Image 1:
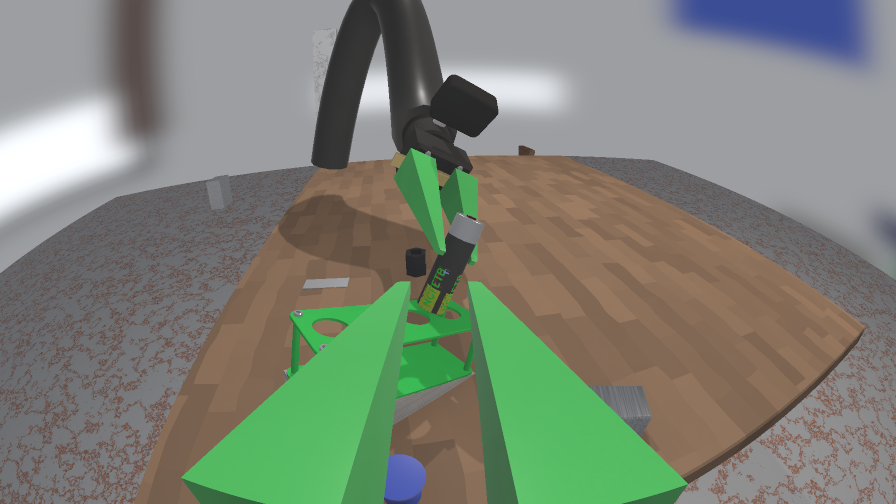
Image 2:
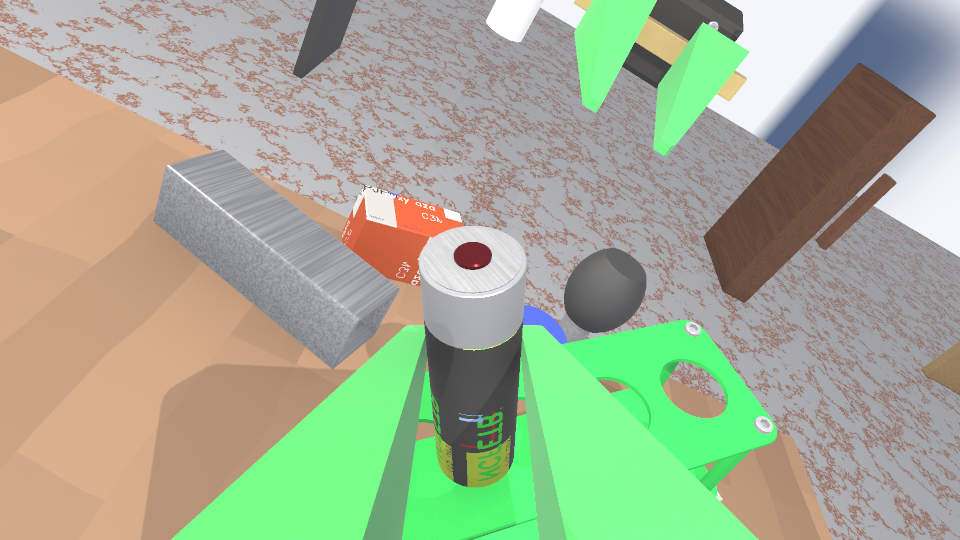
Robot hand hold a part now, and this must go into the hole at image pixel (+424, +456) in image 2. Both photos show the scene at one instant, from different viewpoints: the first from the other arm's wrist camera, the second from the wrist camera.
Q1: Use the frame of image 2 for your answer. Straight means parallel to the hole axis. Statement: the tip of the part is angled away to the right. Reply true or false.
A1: true
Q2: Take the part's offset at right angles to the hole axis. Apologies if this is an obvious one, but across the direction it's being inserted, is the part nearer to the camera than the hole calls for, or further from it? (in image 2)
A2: further
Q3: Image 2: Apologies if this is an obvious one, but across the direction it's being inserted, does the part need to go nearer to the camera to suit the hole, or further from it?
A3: nearer
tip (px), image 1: [430, 307]
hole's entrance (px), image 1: [445, 312]
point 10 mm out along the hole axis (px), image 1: [449, 299]
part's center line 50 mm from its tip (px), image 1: [459, 244]
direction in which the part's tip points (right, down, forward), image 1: [-0.40, 0.90, 0.18]
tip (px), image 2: [475, 452]
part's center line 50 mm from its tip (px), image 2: [473, 327]
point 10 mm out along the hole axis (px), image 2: [428, 437]
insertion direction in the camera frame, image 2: [-0.18, 0.70, 0.69]
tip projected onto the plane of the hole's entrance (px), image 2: [473, 458]
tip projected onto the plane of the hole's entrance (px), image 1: [429, 311]
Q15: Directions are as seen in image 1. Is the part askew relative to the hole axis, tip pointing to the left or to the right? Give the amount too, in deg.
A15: left, 10 deg
